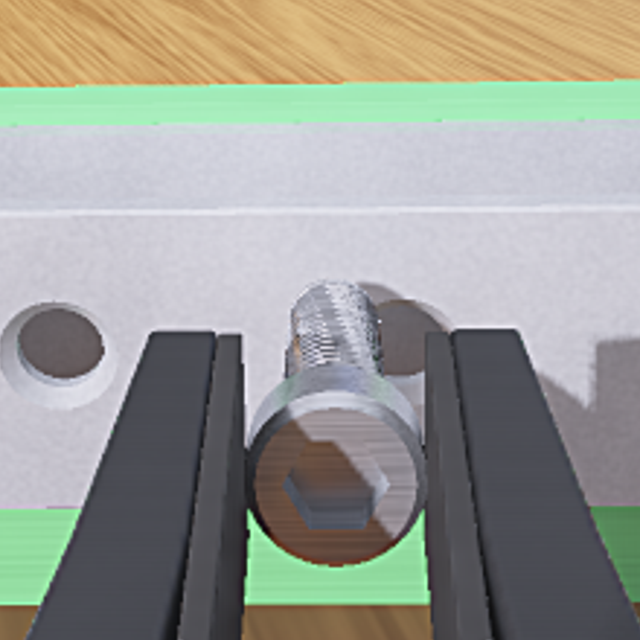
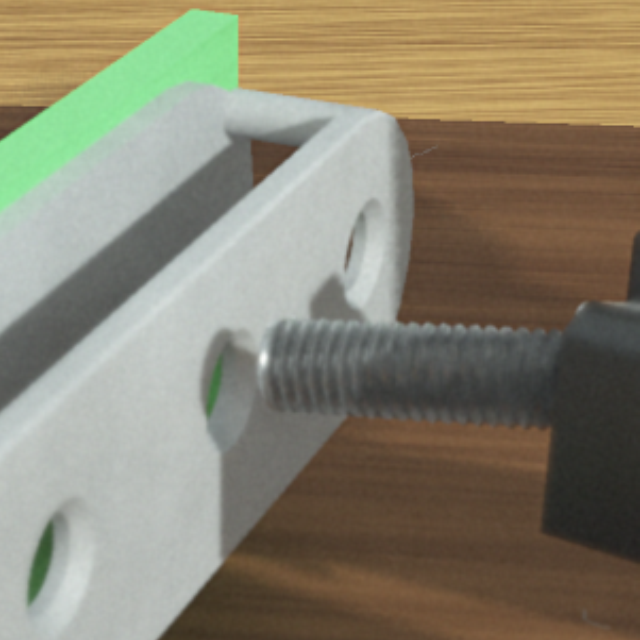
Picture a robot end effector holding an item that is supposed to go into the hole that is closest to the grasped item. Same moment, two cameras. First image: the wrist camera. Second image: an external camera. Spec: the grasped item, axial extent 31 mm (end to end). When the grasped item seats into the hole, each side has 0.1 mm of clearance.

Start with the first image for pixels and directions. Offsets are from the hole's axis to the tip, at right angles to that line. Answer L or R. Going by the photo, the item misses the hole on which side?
L

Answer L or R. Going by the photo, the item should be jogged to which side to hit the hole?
R

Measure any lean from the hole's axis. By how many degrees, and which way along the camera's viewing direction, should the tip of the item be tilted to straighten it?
9.1° toward the camera

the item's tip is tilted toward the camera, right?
no

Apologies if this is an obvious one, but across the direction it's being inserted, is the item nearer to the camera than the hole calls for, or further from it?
nearer

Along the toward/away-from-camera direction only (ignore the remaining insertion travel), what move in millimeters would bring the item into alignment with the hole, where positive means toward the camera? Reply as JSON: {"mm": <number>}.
{"mm": -7.4}
